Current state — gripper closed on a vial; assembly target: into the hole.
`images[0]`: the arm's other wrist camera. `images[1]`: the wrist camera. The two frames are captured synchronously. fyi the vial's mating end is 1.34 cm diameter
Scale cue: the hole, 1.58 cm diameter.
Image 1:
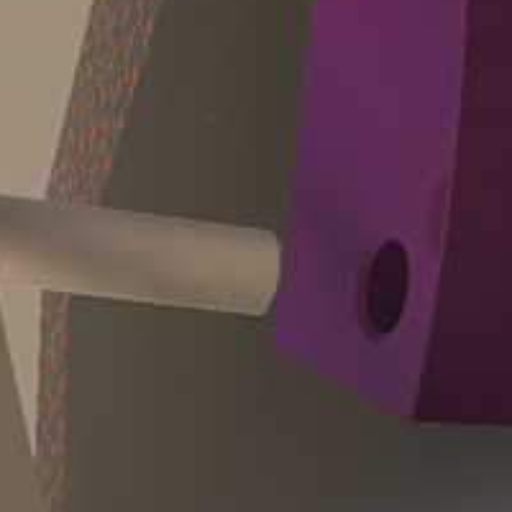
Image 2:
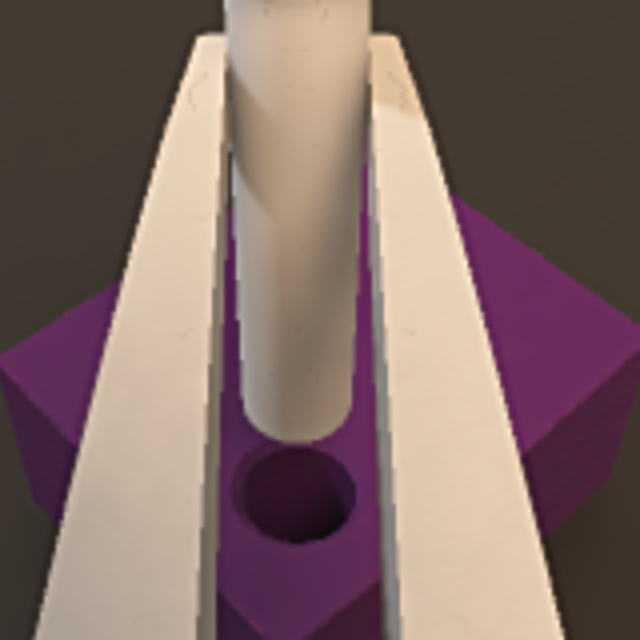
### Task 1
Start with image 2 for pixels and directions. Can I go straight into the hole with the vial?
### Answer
Yes. It's lined up and straight, so guide it straight in.
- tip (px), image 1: [268, 273]
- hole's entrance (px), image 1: [380, 285]
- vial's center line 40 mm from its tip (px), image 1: [22, 241]
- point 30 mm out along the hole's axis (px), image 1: [215, 264]
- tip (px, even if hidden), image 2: [297, 402]
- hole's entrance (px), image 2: [298, 488]
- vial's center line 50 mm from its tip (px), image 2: [297, 105]
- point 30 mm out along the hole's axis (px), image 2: [298, 356]
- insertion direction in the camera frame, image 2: [-0.01, 0.77, 0.63]
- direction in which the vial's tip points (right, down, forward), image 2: [-0.01, 0.77, 0.64]
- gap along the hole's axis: 21 mm
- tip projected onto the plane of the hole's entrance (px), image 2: [297, 490]
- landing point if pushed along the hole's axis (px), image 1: [380, 287]
